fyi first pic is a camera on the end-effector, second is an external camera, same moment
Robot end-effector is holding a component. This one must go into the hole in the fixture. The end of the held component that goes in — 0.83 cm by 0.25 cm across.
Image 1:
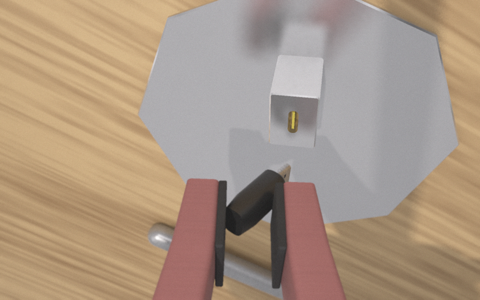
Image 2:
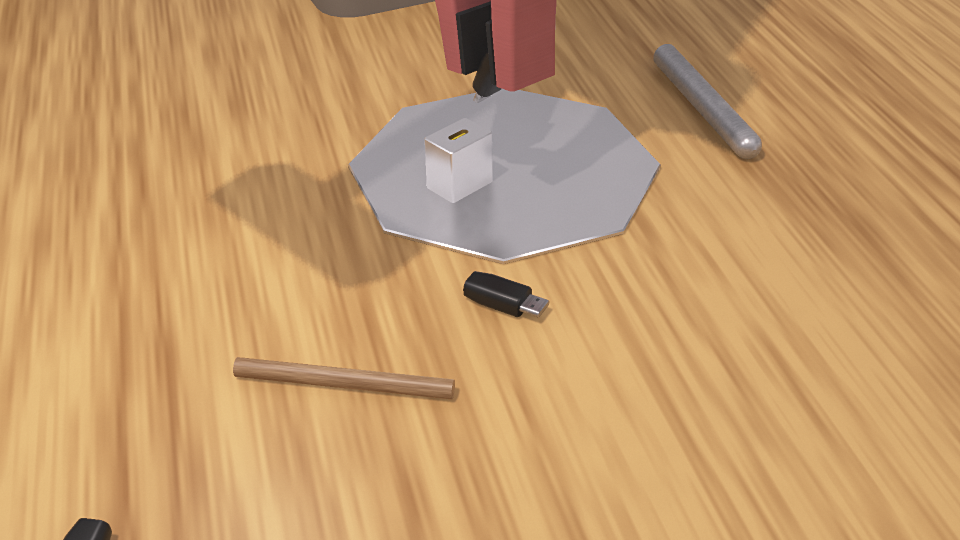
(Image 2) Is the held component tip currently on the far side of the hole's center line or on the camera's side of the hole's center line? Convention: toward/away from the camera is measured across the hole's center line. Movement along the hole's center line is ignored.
Far side
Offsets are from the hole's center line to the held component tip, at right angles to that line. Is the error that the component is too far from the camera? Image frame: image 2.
Yes
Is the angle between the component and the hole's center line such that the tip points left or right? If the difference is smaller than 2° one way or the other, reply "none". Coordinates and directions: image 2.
Left
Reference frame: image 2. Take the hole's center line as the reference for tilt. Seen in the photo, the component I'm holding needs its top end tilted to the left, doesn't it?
Yes
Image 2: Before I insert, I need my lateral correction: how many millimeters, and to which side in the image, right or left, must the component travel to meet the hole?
9.1 mm, left
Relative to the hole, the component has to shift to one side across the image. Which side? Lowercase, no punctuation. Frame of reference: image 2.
left
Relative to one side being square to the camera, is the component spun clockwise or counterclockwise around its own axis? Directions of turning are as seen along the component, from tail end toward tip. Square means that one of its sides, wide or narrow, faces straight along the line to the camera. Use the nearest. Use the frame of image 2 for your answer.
Clockwise
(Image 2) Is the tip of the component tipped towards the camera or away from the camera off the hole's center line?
Away
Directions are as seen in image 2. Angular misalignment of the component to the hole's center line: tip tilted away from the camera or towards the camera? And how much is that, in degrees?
25° away
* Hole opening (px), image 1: [293, 122]
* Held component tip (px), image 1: [286, 173]
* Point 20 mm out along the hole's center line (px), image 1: [286, 166]
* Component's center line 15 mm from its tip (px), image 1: [258, 198]
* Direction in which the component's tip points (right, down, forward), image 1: [0.61, -0.46, 0.65]
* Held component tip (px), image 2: [482, 97]
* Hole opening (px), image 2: [458, 134]
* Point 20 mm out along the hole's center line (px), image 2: [457, 86]
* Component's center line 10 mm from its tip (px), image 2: [489, 81]
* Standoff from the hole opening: 10.8 mm
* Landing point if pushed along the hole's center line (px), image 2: [482, 122]
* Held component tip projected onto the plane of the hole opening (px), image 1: [290, 150]
